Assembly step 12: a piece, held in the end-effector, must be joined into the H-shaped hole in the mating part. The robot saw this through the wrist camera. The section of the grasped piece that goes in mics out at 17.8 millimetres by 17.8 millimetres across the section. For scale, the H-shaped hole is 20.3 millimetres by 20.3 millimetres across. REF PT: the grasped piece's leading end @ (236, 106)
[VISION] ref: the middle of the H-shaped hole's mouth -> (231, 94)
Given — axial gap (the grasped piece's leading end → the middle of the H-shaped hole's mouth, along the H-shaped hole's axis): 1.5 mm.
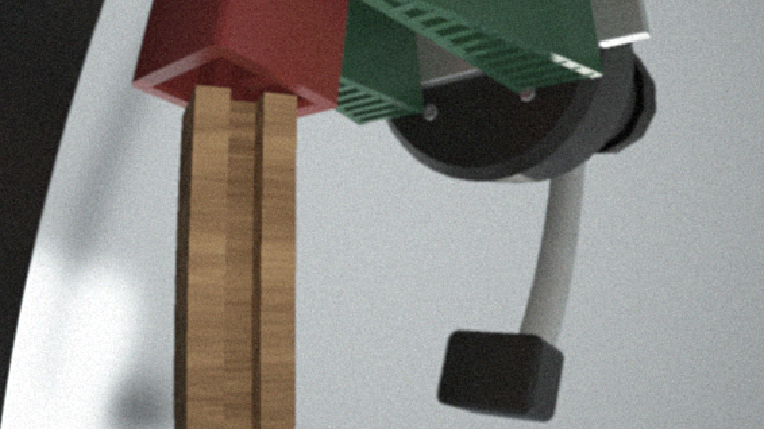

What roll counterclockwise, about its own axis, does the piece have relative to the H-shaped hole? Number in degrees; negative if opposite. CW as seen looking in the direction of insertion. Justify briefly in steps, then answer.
Across its tip, its midline runs from (188, 101) to (282, 111)
Matched to the H-shaped hole, that would run from (196, 95) to (271, 116)
So it's rolled about 26° counterclockwise
So: 26

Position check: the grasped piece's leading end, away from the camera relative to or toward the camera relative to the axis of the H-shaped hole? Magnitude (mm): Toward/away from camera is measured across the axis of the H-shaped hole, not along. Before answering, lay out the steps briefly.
Tip at (236, 106), H-shaped hole at (231, 94)
Gap along the axis ≈ 1.5 mm
Pushed straight in, it lands at (237, 99)
Its miss has a component of 3.2 px away from the camera
Scale that way ≈ 2.02 px/mm
Offset = 3.2 / 2.02 = 1.6 mm
So: 1.6 mm away

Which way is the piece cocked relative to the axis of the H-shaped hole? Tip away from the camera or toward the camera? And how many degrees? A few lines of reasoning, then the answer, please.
If it were straight, the piece would be seen about 69° from end-on
It's seen about 71° from end-on
Its rear end leans 71 - 69 = 2° away from the camera, so its tip points toward the camera
So: 2 deg toward

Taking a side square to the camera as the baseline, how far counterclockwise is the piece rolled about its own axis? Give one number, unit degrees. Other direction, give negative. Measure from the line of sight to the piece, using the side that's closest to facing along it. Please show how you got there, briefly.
Across its tip, its midline runs from (188, 101) to (282, 111)
Square to the camera, that would run from (188, 105) to (284, 108)
So it's rolled about 12° clockwise
So: -12

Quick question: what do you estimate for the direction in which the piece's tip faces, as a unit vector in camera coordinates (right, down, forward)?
[0.00, -0.98, 0.22]

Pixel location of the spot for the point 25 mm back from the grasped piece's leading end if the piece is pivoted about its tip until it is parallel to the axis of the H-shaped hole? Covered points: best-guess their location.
(214, 239)
